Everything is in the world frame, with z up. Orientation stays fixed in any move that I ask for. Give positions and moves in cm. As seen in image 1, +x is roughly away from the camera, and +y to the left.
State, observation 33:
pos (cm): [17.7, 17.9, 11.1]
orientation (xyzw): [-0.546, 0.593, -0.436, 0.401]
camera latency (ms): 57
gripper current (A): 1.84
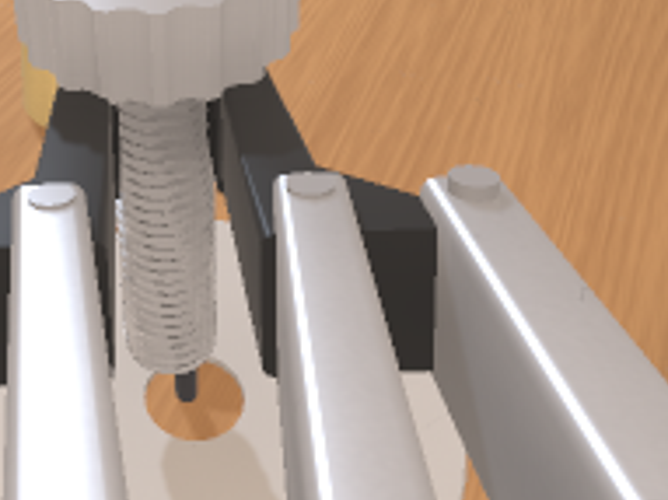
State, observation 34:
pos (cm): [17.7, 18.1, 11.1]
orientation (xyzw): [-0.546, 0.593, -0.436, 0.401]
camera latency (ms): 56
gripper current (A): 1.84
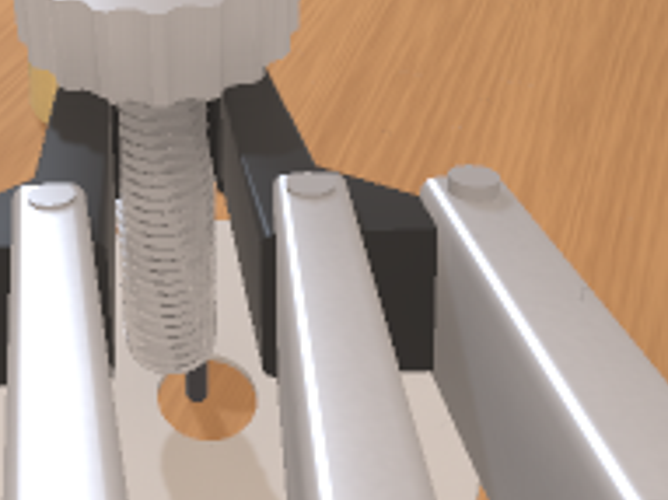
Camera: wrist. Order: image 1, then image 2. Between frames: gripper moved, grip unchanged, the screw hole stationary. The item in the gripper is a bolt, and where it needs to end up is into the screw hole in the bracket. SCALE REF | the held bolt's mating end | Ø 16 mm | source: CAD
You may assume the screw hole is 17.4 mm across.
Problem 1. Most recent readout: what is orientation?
[-0.546, 0.593, -0.436, 0.401]
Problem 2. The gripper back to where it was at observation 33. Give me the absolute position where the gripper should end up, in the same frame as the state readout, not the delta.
[17.7, 17.9, 11.1]
